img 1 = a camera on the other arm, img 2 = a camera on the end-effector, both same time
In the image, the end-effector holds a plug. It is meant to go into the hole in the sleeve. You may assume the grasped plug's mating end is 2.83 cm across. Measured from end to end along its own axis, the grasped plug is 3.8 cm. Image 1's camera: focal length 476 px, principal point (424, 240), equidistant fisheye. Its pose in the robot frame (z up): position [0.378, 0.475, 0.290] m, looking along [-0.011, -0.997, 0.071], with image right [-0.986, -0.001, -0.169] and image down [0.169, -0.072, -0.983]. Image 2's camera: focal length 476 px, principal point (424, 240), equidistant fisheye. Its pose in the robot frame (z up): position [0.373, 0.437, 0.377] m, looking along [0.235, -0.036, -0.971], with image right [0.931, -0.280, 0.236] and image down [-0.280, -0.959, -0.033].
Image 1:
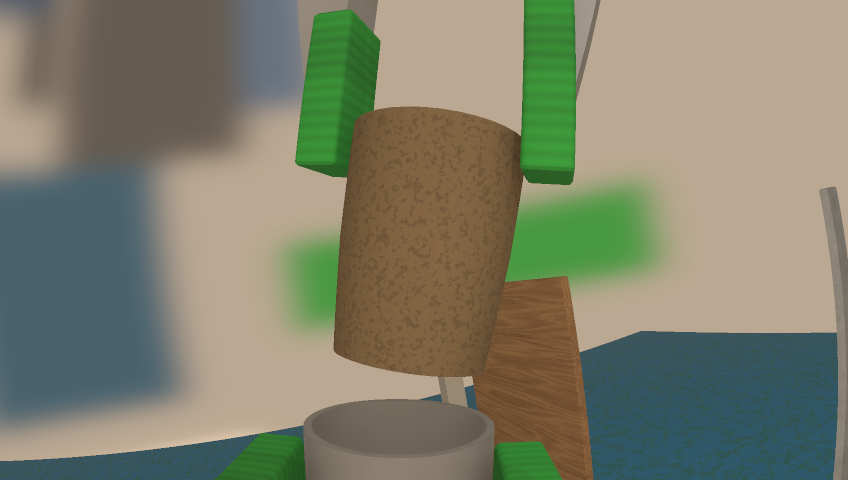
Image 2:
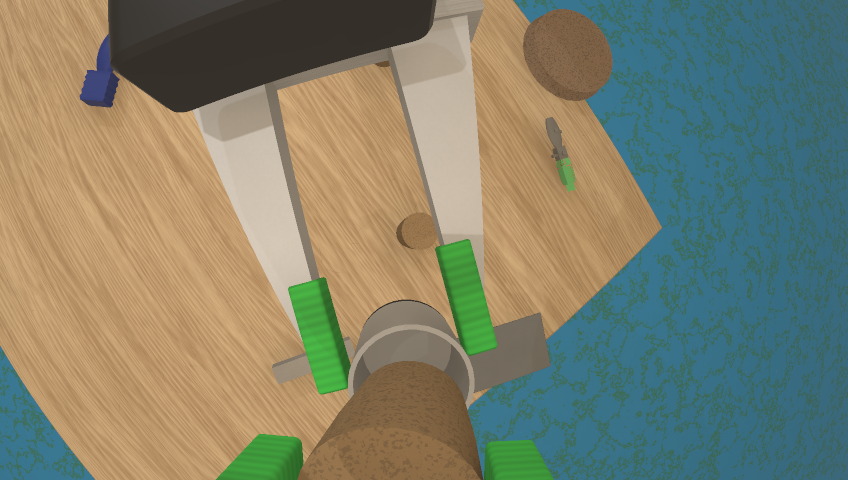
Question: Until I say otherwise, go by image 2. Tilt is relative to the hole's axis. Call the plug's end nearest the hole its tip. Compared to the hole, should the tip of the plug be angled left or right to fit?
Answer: Left.

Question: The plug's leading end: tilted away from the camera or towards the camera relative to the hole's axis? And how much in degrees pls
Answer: Towards, 2°

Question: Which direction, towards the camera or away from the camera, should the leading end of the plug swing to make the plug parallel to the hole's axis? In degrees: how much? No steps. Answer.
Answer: Away, 2°

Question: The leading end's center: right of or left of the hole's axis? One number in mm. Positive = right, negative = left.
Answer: -1

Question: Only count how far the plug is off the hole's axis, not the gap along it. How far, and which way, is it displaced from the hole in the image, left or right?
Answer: 1 mm left

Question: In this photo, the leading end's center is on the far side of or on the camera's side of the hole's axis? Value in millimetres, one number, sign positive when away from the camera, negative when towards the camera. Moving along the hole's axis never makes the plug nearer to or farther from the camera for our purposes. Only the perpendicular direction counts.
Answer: 3

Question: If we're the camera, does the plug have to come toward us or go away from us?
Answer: toward us
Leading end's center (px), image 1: (408, 359)
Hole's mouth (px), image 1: (398, 423)
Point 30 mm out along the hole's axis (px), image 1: (399, 240)
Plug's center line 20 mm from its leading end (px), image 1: (426, 240)
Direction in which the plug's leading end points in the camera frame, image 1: [-0.14, 0.99, -0.09]
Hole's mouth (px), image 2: (411, 386)
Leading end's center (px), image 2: (410, 412)
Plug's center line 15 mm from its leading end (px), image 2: (403, 443)
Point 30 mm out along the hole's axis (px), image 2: (418, 436)
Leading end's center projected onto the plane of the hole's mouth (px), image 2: (408, 397)
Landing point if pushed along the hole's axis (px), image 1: (408, 418)

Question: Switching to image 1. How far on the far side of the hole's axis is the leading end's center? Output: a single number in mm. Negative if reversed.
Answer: 3

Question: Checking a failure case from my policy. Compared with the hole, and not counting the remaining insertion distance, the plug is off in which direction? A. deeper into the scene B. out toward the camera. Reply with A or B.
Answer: A
